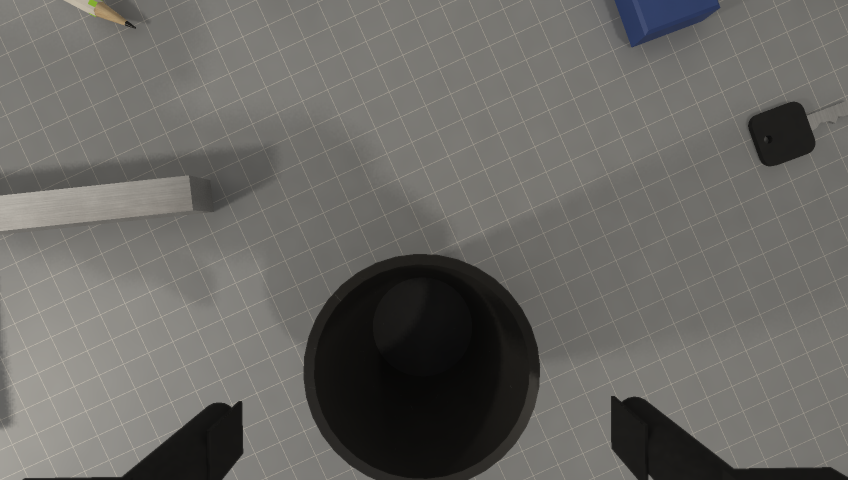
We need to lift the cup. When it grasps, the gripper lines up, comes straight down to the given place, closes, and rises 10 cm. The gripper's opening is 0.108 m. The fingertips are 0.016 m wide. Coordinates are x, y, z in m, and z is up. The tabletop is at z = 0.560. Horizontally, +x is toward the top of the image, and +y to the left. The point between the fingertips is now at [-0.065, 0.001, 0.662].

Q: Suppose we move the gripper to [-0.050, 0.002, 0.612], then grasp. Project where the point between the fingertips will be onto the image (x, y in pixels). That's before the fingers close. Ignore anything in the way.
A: [423, 339]

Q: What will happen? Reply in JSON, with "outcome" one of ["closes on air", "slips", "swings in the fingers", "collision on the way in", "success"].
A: {"outcome": "success"}

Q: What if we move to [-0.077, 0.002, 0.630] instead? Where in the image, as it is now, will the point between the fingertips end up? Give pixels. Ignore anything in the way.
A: [424, 426]

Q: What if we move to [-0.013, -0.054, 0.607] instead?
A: [565, 242]

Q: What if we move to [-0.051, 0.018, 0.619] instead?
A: [381, 346]

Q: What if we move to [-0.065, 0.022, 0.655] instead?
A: [360, 416]

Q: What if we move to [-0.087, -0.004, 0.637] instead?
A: [443, 461]

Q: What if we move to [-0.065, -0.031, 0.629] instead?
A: [516, 390]

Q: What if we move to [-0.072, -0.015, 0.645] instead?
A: [476, 427]
